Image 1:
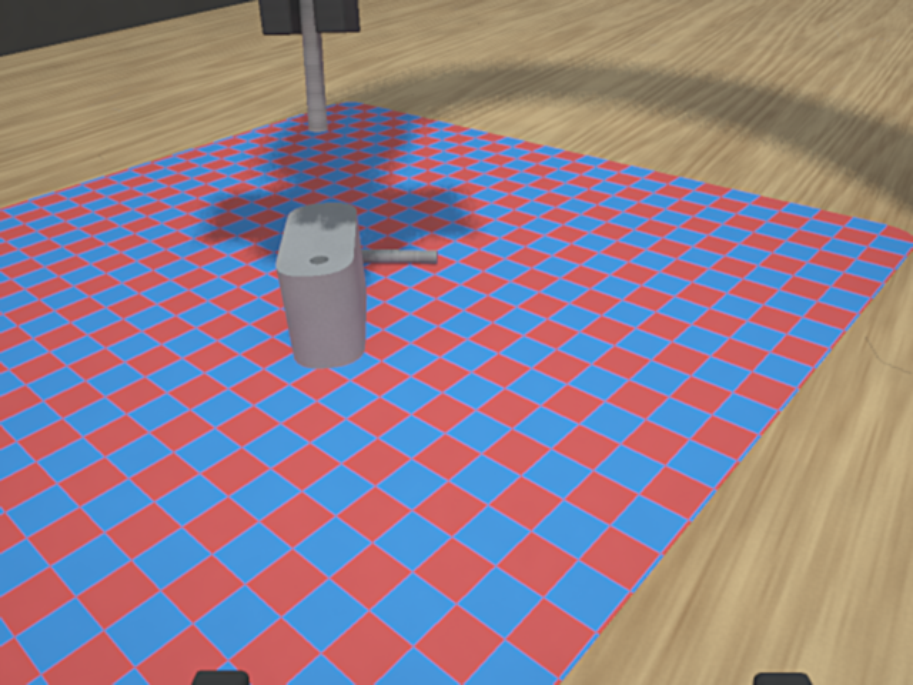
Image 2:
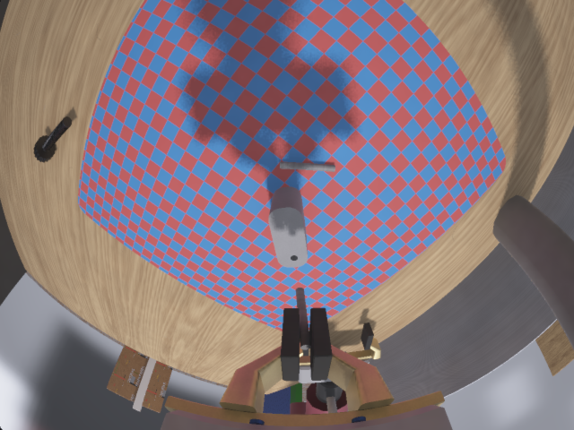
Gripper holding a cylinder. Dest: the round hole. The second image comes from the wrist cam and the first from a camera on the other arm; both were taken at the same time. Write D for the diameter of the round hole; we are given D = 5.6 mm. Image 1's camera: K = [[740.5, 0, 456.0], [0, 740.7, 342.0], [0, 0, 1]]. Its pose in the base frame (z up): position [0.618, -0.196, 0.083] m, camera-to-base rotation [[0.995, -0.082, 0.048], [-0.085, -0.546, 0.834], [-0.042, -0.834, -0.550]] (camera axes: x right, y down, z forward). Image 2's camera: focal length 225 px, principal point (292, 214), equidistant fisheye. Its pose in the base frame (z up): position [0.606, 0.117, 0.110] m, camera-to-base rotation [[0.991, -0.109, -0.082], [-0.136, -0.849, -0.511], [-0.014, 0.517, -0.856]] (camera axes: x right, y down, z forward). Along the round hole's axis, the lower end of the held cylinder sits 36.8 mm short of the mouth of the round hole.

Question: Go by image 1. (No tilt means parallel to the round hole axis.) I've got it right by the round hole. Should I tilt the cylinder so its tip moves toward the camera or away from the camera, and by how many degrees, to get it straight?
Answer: Tip away from the camera, 3°
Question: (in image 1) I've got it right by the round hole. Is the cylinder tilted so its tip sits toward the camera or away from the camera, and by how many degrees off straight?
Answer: Tip toward the camera, 3°
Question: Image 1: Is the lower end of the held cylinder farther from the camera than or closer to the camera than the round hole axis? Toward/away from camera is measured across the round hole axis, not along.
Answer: Farther
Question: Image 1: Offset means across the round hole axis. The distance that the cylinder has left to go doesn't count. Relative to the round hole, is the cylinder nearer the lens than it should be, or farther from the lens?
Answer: Farther
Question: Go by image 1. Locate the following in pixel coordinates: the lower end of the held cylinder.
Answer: (318, 129)
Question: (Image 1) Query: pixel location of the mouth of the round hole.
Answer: (319, 260)
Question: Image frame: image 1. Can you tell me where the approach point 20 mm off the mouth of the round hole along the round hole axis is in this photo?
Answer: (308, 196)
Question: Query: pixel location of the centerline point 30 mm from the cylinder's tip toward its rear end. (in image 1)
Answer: (310, 11)
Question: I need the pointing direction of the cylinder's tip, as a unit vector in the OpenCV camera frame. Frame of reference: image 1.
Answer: [-0.03, 0.87, 0.50]
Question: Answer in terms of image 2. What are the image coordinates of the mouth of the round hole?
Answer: (294, 258)
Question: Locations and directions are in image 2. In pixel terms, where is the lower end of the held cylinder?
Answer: (299, 290)
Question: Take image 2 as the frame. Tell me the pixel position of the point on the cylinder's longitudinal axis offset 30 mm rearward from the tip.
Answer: (304, 331)
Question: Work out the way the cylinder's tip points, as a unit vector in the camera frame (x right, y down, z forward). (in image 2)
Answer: [-0.05, -0.46, 0.89]
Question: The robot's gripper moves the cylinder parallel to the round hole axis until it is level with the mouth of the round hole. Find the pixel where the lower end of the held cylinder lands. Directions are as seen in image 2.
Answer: (299, 251)
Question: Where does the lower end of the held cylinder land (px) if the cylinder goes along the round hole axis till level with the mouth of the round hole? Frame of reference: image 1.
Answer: (335, 249)
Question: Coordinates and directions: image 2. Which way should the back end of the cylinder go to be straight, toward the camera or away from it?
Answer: Away from the camera, by 4°.
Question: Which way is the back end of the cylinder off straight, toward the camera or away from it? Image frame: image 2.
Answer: Toward the camera, by 4°.
